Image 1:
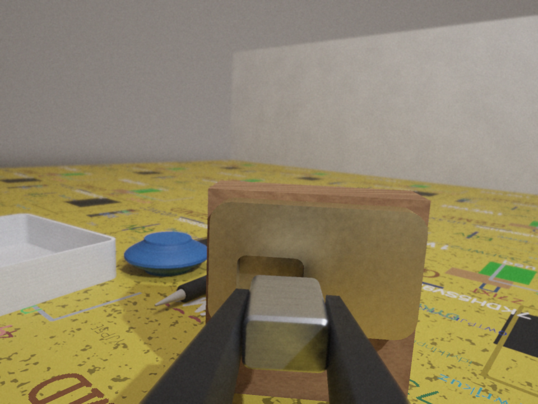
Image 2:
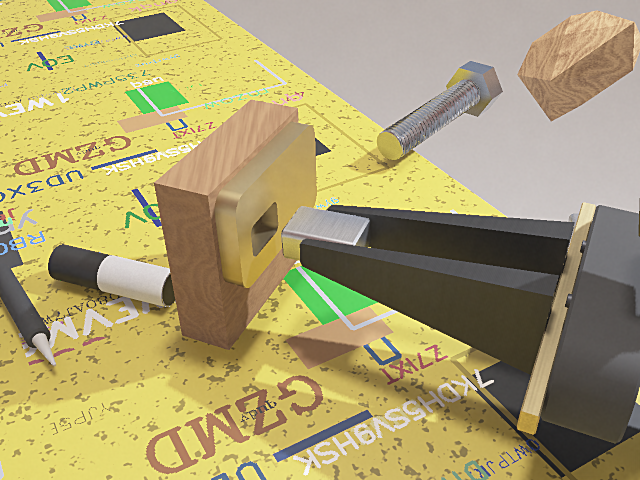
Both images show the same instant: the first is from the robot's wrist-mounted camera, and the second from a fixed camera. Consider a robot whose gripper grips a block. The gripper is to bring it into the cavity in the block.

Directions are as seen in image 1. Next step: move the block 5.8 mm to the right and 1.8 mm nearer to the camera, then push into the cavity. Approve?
Not yet. That move goes the wrong way. Swing the block's tail end 2° to the left, pivoting on its leading end. Move the block 5.8 mm to the left and 1.8 mm nearer to the camera. Then push it straight in.
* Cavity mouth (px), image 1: (269, 278)
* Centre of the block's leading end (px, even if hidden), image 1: (284, 296)
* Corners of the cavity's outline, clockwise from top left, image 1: (237, 254), (304, 259), (301, 302), (235, 297)
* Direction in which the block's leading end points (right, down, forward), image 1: [0.03, -0.16, 0.99]
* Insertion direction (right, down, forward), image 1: [0.07, -0.18, 0.98]
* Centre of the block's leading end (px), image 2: (291, 231)
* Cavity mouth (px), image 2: (265, 229)
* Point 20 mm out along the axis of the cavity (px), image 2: (307, 239)
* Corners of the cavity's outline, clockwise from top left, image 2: (276, 199), (278, 229), (253, 259), (250, 228)
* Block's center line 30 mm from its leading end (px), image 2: (357, 244)
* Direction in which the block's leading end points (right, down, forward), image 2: [-0.93, -0.18, 0.33]
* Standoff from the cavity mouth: 9.7 mm
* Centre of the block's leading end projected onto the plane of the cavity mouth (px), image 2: (271, 226)
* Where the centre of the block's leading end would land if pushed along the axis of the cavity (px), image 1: (285, 285)

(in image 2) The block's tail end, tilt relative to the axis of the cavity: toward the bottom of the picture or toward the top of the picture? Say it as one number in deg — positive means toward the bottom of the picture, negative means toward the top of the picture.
-2
